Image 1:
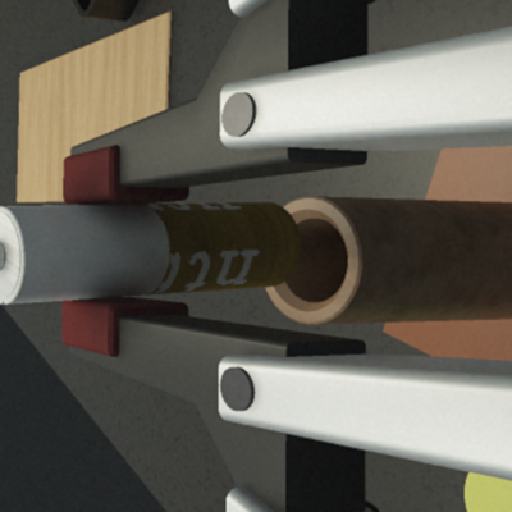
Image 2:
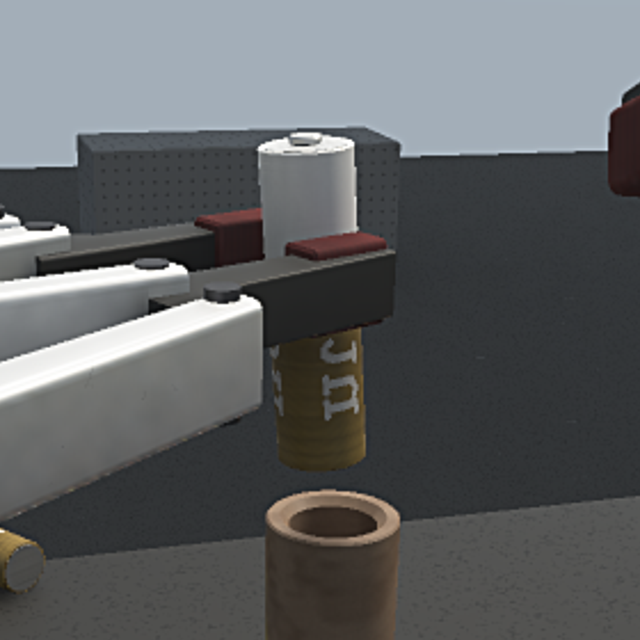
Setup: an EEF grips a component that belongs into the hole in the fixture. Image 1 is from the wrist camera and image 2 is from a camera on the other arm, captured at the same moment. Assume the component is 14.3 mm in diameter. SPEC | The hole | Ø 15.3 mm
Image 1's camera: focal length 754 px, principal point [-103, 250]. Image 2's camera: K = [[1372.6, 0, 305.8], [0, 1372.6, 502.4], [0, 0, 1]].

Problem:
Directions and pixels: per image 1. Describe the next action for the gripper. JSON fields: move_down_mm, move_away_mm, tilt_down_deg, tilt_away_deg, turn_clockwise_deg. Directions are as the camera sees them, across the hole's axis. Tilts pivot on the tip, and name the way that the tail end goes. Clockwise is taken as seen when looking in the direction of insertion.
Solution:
{"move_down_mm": 2.7, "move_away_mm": 5.3, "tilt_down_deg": -2, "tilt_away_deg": 4, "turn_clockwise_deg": 0}
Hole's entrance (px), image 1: [305, 260]
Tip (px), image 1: [267, 244]
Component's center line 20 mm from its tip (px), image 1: [168, 248]
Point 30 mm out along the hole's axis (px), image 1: [159, 260]
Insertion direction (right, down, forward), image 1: [0.96, 0.01, 0.27]
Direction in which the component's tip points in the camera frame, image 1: [0.94, -0.03, 0.33]
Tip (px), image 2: [322, 456]
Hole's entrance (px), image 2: [333, 515]
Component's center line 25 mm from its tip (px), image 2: [314, 307]
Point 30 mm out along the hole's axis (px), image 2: [338, 345]
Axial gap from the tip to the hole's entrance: 12.9 mm
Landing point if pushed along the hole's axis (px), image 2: [320, 528]
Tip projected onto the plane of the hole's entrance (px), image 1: [329, 244]

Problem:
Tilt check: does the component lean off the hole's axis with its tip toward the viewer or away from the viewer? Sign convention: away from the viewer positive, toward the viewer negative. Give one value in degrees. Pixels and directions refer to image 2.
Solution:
1

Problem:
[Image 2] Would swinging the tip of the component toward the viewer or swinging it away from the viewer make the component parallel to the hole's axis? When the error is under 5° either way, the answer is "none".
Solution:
none
